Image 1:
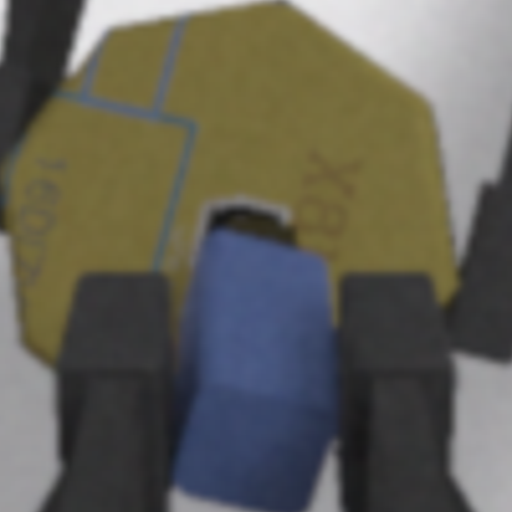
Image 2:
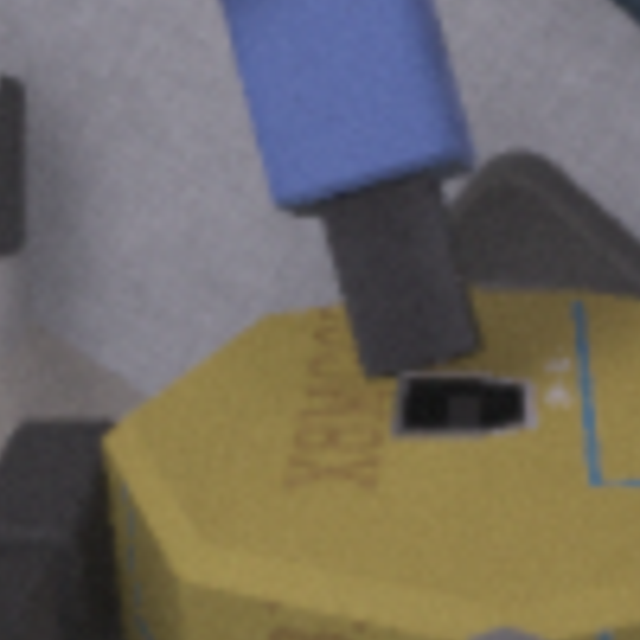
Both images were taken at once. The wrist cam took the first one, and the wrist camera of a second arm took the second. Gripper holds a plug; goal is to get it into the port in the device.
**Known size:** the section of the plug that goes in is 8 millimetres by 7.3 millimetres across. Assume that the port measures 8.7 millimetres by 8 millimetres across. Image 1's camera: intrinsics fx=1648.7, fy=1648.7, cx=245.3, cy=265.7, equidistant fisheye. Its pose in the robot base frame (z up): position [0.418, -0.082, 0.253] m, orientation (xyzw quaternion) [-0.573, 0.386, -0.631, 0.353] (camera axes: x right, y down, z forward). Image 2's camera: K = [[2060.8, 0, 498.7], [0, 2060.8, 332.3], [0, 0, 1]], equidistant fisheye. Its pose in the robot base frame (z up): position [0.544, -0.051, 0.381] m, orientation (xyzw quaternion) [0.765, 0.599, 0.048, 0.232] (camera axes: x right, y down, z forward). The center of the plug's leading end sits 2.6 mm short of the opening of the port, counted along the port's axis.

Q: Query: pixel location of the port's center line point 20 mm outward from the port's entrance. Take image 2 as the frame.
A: [462, 112]

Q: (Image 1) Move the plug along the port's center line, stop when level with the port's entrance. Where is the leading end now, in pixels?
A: [257, 253]

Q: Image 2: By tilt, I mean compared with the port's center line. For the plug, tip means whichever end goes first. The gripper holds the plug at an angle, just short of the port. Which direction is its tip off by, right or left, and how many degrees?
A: Right, 15 degrees

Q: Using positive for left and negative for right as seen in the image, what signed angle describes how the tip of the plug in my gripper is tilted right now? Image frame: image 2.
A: -15°

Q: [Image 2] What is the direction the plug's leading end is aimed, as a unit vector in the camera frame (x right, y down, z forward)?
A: [0.26, 0.96, -0.03]

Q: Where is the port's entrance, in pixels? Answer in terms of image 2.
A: [464, 405]

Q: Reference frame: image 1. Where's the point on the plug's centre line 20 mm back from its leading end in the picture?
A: [253, 326]

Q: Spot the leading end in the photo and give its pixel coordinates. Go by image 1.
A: [253, 251]

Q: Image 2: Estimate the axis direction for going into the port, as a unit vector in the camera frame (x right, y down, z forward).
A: [0.00, 0.92, 0.38]

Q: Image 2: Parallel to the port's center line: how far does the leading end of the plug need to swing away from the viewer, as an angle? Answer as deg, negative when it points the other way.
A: 25

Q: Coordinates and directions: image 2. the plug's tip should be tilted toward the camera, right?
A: no

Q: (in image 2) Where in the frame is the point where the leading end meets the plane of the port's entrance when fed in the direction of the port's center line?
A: [429, 402]

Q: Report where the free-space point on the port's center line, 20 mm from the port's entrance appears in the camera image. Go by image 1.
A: [200, 221]

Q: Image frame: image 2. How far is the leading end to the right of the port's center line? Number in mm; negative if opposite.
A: -2.3

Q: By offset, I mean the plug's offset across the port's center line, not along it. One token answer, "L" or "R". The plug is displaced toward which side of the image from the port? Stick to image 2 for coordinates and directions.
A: L

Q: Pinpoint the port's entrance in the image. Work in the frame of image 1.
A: [237, 244]

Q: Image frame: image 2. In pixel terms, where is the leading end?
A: [428, 366]

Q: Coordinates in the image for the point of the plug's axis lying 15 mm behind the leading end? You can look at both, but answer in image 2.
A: [368, 147]

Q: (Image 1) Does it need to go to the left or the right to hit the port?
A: left

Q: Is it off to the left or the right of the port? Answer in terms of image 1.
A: right
